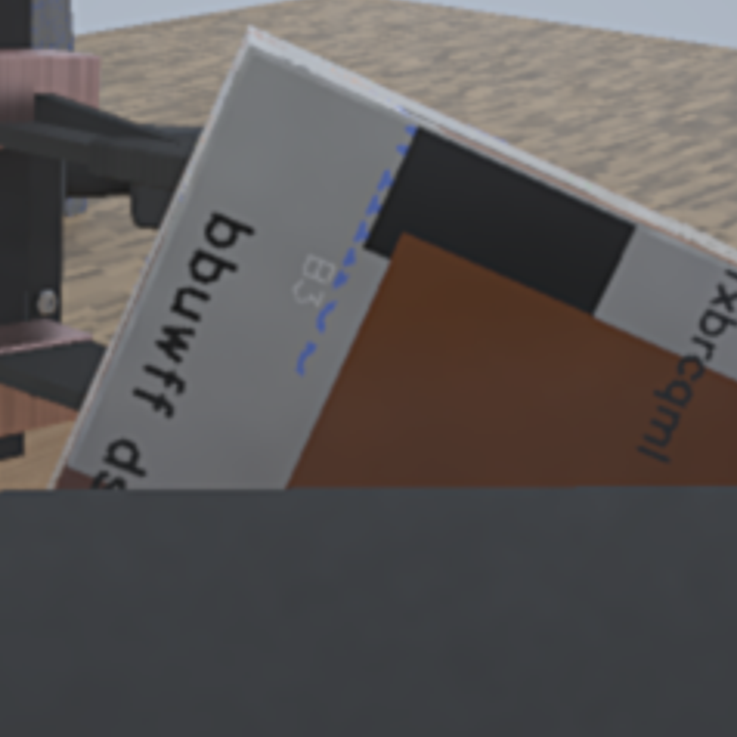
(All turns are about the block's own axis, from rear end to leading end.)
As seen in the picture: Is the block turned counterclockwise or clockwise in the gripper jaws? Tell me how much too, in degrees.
Clockwise, 26°
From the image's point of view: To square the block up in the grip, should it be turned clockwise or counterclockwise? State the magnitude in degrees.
Counterclockwise, 26°
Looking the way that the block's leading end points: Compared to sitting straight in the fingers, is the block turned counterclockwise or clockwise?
Clockwise
